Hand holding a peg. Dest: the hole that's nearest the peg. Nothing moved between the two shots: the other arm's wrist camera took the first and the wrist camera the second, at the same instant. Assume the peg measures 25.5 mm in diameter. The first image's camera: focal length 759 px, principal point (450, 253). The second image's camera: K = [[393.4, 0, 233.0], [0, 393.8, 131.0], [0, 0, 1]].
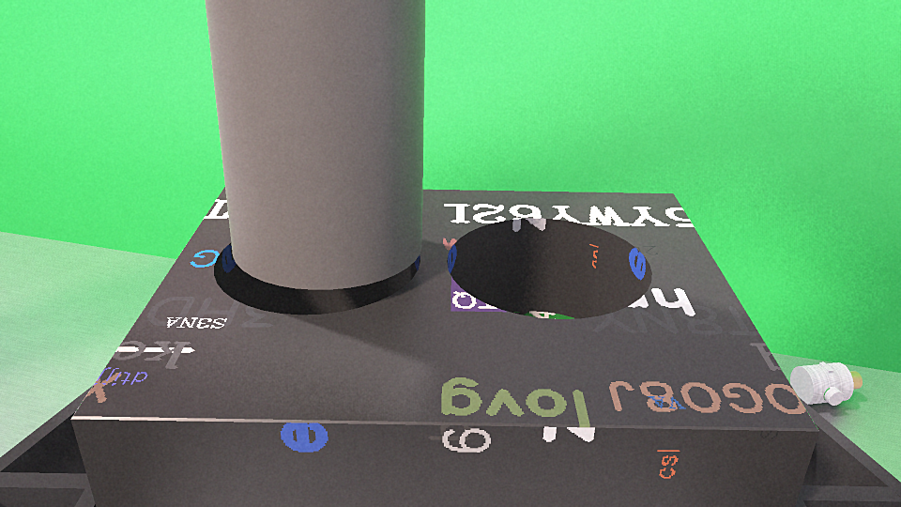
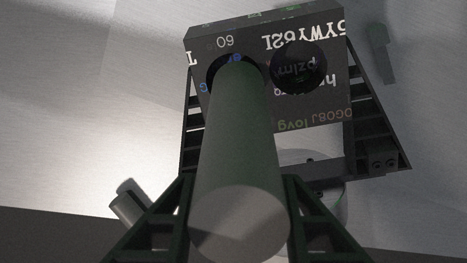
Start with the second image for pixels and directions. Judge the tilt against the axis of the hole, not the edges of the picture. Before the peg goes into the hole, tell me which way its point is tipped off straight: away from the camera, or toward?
Away

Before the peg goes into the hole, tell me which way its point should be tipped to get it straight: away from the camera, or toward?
Toward

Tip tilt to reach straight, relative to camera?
2° toward the camera.

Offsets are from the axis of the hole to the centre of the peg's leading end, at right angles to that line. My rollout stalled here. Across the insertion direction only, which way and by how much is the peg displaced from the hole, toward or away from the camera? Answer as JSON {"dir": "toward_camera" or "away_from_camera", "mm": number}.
{"dir": "away_from_camera", "mm": 1}

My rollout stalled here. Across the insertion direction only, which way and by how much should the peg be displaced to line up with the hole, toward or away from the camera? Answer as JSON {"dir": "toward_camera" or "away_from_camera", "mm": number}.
{"dir": "toward_camera", "mm": 1}

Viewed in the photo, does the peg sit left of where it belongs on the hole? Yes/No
No
